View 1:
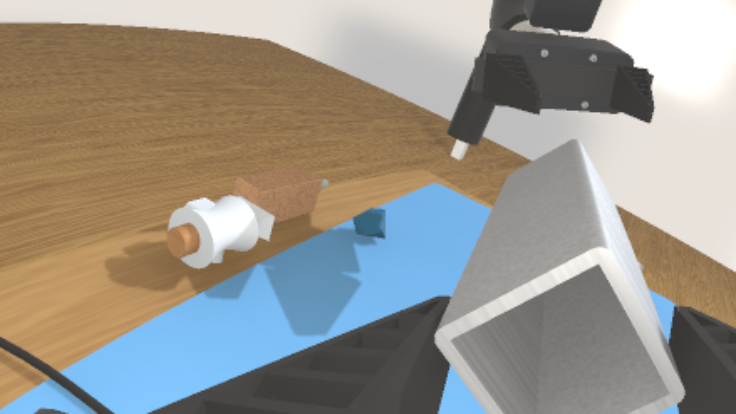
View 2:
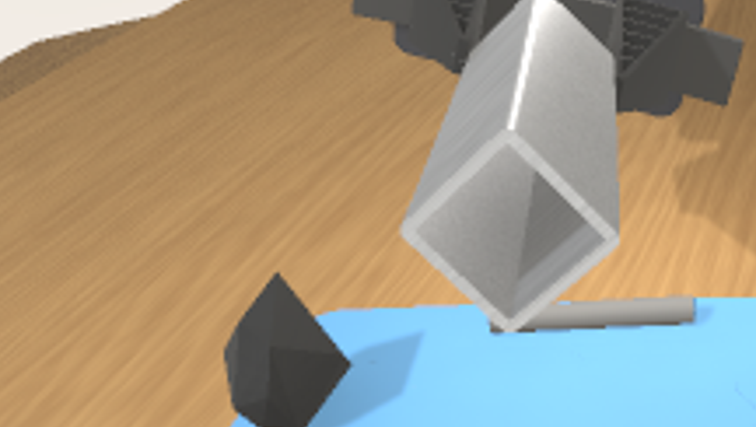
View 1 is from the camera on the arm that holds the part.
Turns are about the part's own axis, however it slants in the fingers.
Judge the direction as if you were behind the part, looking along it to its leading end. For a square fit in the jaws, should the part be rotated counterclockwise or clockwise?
Clockwise

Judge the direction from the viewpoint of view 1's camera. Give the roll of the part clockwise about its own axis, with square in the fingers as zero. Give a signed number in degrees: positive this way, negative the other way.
-32

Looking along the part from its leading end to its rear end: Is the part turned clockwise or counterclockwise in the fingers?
Clockwise
